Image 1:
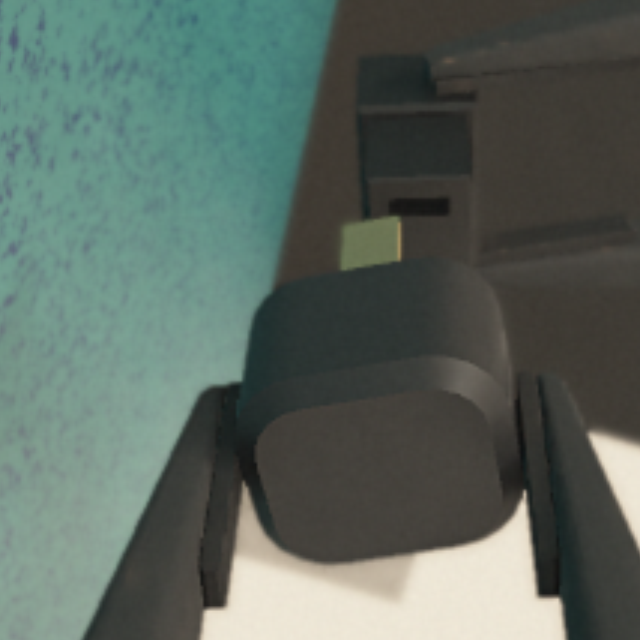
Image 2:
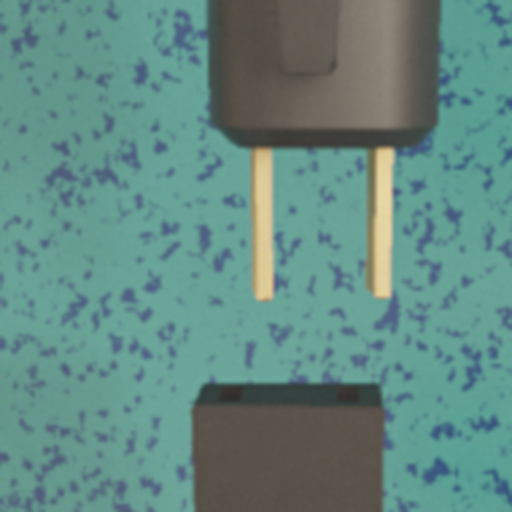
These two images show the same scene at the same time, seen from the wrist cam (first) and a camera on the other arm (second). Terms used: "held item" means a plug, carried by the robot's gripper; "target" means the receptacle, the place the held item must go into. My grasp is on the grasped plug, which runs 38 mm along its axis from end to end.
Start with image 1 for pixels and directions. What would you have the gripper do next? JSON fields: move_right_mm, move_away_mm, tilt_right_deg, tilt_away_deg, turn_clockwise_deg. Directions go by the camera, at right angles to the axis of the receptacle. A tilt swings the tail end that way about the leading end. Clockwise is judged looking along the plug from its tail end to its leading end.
{"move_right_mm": 4.4, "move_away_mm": 3.1, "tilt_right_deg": 0, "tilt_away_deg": 0, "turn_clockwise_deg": 9}

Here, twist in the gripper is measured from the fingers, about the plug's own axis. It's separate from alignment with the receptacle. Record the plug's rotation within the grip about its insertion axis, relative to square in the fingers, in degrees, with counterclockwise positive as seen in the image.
+9°

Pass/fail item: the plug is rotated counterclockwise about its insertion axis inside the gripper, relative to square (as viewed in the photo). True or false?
True
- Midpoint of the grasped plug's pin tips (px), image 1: (383, 273)
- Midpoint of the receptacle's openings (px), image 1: (421, 254)
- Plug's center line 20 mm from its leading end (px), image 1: (382, 370)
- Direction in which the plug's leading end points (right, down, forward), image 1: [-0.01, -0.56, 0.83]
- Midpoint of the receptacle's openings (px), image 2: (289, 393)
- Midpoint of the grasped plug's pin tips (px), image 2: (319, 296)
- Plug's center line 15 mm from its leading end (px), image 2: (319, 154)
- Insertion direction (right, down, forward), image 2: [0.00, 0.95, 0.32]
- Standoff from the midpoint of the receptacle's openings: 10 mm
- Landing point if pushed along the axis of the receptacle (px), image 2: (319, 385)
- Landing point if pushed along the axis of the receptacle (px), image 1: (383, 232)

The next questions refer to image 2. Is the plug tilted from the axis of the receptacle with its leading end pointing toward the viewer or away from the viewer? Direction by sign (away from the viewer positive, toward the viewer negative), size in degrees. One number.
0
